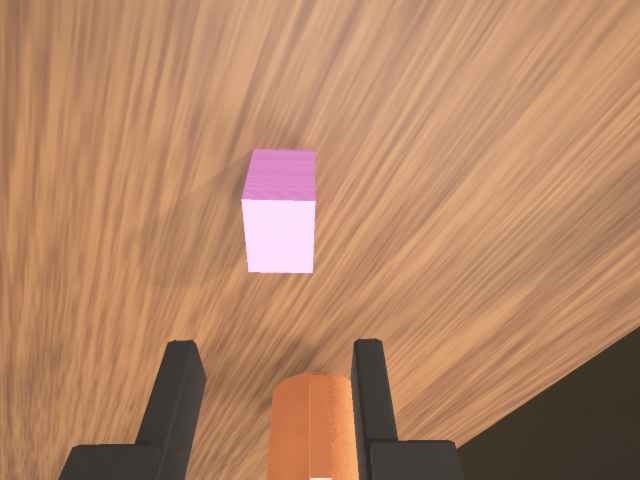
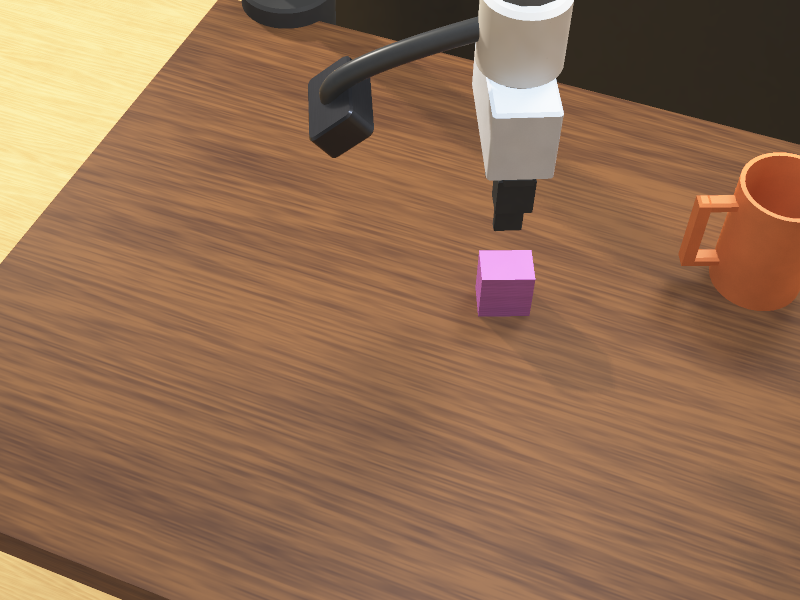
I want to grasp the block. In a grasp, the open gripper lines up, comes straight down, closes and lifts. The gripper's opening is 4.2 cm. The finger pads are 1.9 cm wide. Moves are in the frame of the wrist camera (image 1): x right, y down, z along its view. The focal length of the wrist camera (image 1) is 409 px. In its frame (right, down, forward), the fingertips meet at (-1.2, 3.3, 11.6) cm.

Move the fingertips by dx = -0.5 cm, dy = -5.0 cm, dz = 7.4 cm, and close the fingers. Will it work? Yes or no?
Yes

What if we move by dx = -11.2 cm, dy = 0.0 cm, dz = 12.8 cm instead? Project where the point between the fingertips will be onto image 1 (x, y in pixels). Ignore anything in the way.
(111, 295)
